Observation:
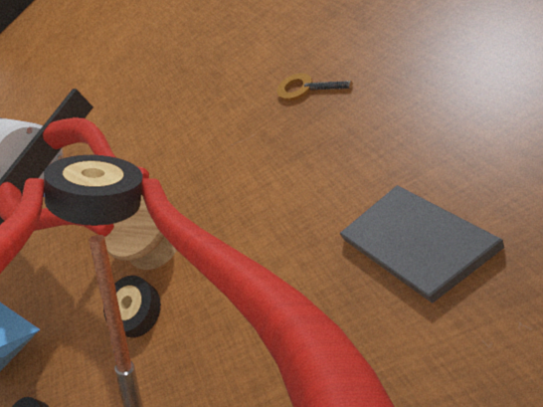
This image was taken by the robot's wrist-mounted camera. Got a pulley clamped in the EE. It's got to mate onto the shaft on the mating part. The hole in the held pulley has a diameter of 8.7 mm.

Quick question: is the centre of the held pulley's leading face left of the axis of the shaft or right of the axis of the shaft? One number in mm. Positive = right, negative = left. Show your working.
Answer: Leading end at [92, 201], shaft at [96, 238]
Gap along the axis ≈ 17.3 mm
Pushed straight on, it lands at [101, 242]
Its miss has a component of 3.5 px right
Scale that way ≈ 2.54 px/mm
Offset = 3.5 / 2.54 = 1.4 mm
Answer: +1.4

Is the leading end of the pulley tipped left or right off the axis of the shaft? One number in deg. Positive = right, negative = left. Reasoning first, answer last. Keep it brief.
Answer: Leading end at [92, 201]
10 mm back along its center line: [92, 177]
If it were straight, that would be at [86, 176]
The difference has a component of 5.6 px right
At about 2.7 px/mm, that's 5.6 / 2.7 = 2.1 mm
Its rear end leans asin(2.1 / 10) = 12° that way, so its leading end points left
Answer: -12

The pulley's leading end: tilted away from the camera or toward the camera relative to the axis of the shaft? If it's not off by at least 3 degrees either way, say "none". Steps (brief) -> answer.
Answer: Leading end at [92, 201]
10 mm back along its center line: [92, 177]
If it were straight, that would be at [86, 176]
The difference has a component of 1.2 px toward the camera
At about 0.77 px/mm, that's 1.2 / 0.77 = 1.6 mm
Its rear end leans asin(1.6 / 10) = 9° that way, so its leading end points away from the camera
Answer: Away

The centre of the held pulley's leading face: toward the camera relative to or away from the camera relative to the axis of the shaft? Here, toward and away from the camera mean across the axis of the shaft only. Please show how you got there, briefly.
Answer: Leading end at [92, 201], shaft at [96, 238]
Gap along the axis ≈ 17.3 mm
Pushed straight on, it lands at [101, 242]
Its miss has a component of 5.1 px toward the camera
Scale that way ≈ 1.1 px/mm
Offset = 5.1 / 1.1 = 4.6 mm
Answer: Toward
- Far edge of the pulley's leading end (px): [89, 181]
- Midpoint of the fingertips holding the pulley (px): [92, 183]
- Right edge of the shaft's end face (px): [104, 236]
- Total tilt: 15 degrees
